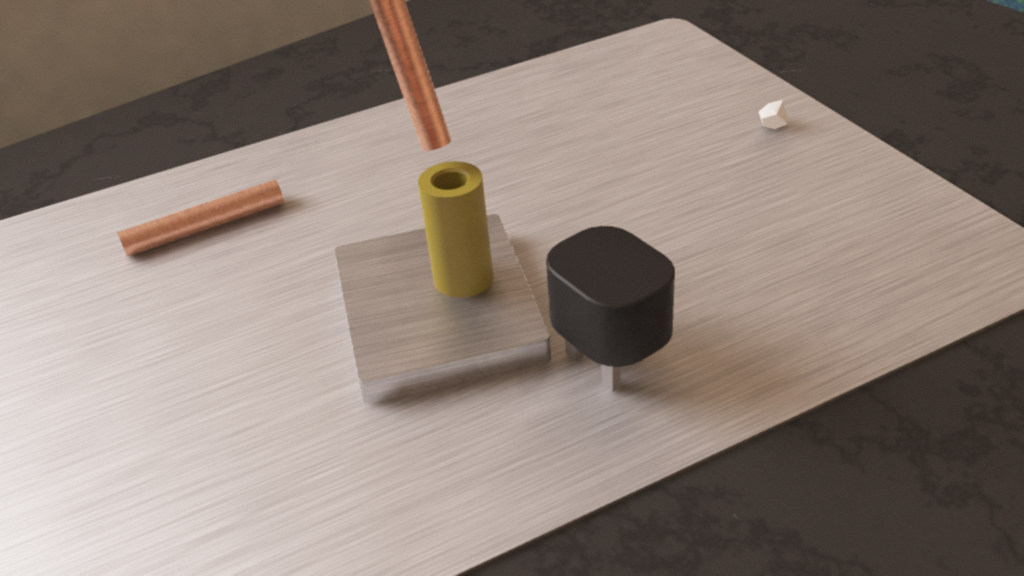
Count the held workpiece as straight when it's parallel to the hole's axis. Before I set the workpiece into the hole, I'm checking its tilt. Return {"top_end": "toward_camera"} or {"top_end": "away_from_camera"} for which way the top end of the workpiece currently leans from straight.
{"top_end": "away_from_camera"}
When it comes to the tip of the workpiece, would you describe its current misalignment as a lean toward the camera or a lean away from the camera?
Toward
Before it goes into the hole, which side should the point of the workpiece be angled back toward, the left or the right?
It should be angled back toward the left.
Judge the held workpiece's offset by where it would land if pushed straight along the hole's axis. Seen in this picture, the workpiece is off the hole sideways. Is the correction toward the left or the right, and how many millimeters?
Toward the right, 3.2 mm
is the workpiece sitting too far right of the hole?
no
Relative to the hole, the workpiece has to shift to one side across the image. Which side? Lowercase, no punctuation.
right
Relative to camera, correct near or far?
Near
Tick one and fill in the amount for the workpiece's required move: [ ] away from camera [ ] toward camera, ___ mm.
Toward camera, 10.6 mm
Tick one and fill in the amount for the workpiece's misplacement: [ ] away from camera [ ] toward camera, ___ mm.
Away from camera, 10.6 mm
